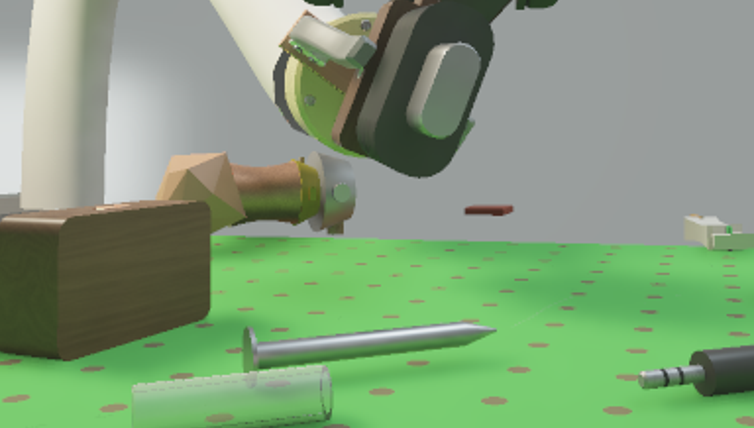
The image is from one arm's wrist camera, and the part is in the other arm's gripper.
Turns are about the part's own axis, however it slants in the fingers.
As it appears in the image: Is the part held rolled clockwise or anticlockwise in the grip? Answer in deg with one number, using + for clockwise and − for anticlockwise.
-14.9

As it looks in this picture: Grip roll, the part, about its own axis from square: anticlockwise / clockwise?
Anticlockwise

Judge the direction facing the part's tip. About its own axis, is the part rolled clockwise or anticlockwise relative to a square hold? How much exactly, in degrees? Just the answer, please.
Anticlockwise, 14.9°
